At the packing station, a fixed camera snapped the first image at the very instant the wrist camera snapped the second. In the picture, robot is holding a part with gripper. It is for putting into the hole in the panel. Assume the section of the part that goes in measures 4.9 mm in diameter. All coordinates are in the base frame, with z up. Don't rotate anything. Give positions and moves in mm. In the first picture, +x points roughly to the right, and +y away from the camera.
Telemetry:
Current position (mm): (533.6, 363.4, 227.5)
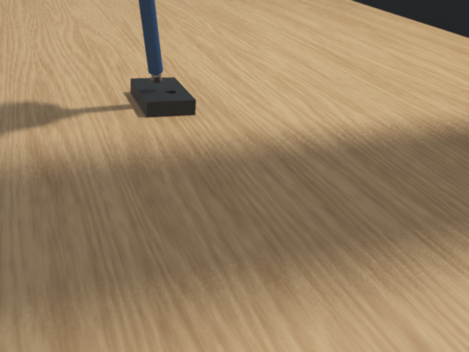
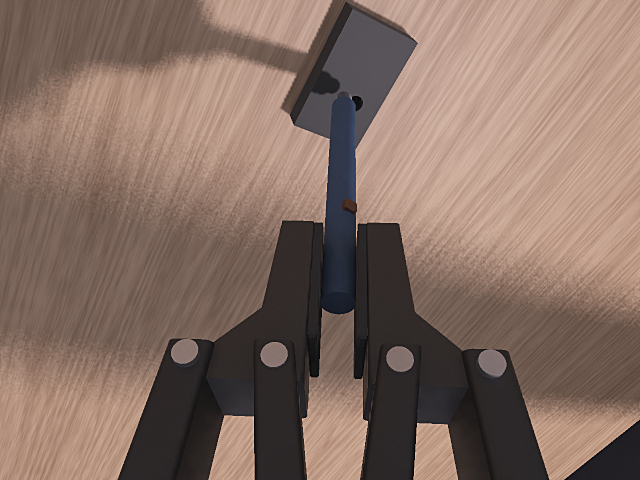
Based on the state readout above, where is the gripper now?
(533.6, 363.4, 227.5)
